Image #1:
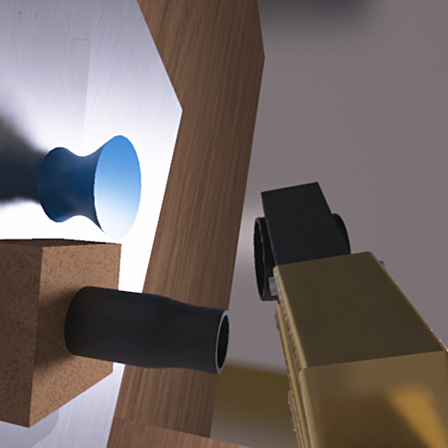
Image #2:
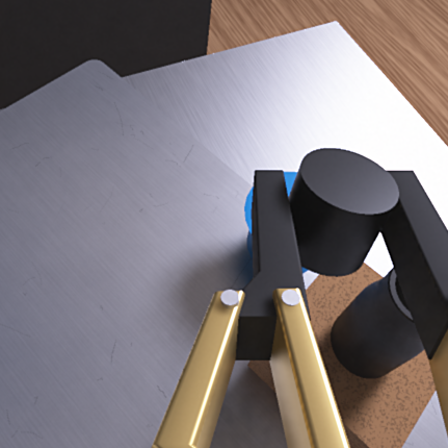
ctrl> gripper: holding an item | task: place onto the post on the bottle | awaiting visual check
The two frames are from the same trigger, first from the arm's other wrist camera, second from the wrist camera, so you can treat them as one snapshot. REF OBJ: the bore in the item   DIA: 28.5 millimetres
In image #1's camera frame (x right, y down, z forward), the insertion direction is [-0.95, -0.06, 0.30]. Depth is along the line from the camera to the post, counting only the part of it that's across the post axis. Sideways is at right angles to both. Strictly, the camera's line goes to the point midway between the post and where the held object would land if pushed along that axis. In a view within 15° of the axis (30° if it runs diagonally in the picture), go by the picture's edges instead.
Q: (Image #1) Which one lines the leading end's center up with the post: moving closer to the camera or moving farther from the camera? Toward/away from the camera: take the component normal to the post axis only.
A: farther
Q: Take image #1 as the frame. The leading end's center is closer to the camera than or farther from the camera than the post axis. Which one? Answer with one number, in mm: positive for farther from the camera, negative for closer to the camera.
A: -26.6
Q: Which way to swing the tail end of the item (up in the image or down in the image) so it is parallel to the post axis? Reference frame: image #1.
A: down
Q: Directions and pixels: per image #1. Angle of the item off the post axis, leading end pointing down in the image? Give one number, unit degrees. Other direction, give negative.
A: 9.5
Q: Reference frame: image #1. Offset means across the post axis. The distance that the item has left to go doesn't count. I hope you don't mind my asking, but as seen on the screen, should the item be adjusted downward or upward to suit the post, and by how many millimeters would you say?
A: Downward, 34.3 mm
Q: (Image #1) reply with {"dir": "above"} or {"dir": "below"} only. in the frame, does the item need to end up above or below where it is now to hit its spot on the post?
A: {"dir": "below"}
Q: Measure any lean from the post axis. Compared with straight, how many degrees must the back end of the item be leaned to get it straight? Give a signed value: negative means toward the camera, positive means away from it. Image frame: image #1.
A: -13.8°
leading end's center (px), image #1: (258,258)
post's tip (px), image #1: (223,341)
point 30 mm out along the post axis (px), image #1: (294,352)
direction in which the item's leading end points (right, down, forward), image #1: [-1.00, 0.05, 0.04]
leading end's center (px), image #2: (321,240)
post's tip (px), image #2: (425,291)
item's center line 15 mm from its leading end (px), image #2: (334,210)
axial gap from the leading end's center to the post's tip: 15.6 mm
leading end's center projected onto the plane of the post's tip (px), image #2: (310,259)
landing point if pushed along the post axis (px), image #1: (218,255)
